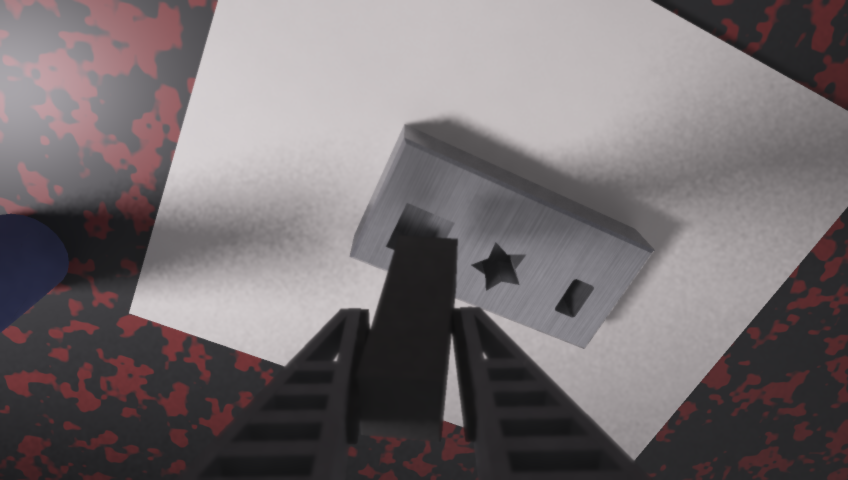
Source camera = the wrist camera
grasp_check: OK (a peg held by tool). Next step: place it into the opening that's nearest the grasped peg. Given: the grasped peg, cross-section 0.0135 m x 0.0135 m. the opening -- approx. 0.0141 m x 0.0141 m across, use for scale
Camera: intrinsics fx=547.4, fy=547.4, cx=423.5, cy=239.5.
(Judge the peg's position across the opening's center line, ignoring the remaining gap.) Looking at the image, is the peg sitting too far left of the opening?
No
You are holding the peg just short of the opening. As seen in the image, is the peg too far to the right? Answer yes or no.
Yes
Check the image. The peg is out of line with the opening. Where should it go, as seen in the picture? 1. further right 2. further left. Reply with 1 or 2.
2
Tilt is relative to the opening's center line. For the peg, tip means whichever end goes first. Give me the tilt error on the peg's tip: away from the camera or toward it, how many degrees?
Toward the camera, 4°
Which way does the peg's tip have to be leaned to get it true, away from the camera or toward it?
Away
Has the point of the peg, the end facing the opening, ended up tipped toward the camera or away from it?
Toward the camera
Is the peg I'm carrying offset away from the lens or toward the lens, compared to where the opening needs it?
It's offset toward the lens.
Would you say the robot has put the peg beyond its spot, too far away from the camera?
No
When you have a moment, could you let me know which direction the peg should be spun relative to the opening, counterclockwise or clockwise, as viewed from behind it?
Clockwise
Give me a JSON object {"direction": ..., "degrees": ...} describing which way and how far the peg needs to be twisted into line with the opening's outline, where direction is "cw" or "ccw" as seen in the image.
{"direction": "cw", "degrees": 25}
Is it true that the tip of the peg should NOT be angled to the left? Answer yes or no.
no
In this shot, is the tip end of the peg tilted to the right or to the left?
It's tilted to the right.
